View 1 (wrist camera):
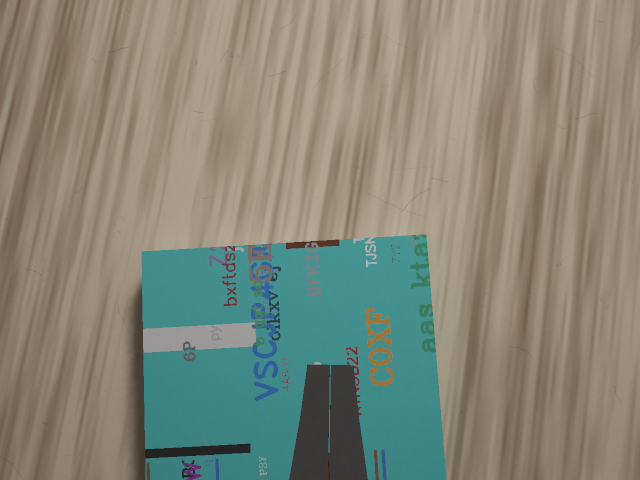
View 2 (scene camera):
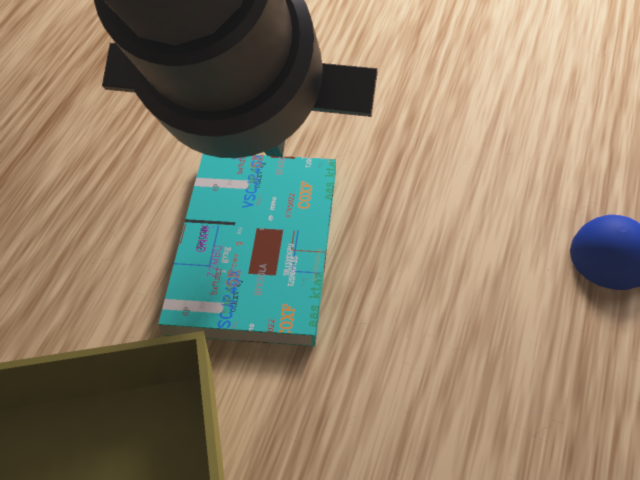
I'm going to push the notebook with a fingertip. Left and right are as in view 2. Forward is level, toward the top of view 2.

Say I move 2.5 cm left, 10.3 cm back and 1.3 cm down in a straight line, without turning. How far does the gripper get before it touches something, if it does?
All the way
